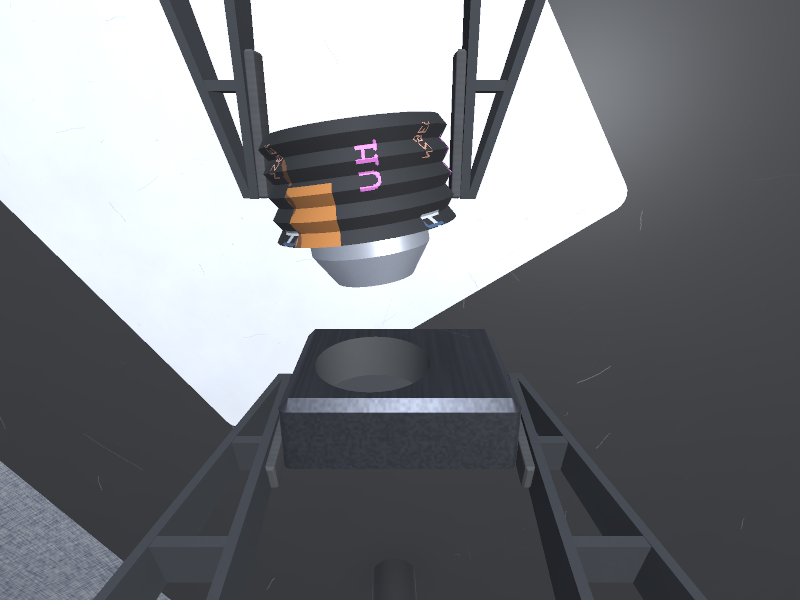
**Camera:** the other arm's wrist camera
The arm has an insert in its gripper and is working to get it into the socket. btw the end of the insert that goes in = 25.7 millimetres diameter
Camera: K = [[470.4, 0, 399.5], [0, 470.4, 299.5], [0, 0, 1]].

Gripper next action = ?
Swing the insert's rear end 7 degrees right and 5 degrees closer to the camera, pivoting on its leading end. Shift the insert 1.0 mm left and 2.7 mm closer to the camera. Then slide it straight in.
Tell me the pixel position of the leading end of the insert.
(375, 276)
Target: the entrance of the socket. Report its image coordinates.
(372, 361)
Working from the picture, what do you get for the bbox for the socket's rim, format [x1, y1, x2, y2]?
[315, 336, 430, 392]
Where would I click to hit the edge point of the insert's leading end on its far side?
(375, 267)
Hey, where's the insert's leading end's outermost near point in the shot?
(375, 285)
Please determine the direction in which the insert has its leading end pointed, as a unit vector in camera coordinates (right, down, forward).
[0.13, 0.95, 0.28]
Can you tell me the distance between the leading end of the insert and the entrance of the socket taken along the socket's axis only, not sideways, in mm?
19.9 mm
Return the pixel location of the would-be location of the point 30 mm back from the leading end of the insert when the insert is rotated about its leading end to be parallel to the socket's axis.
(372, 133)
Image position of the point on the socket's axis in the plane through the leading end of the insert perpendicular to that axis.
(371, 280)
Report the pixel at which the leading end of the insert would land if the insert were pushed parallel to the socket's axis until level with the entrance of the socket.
(377, 355)
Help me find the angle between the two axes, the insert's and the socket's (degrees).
9 degrees
